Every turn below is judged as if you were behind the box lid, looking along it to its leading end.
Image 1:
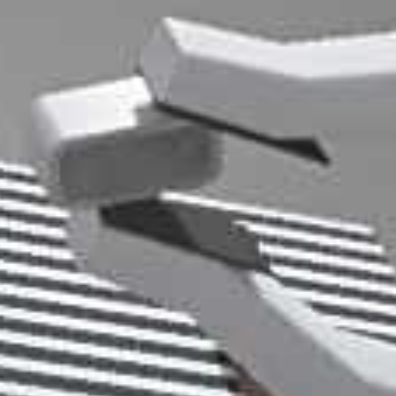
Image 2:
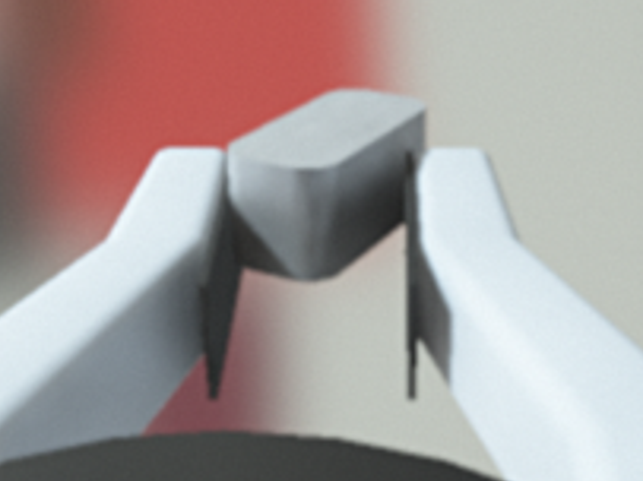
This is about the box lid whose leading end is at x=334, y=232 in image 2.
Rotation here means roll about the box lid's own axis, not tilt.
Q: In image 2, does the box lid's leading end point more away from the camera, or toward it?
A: Away

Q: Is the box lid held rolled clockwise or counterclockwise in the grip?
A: Clockwise
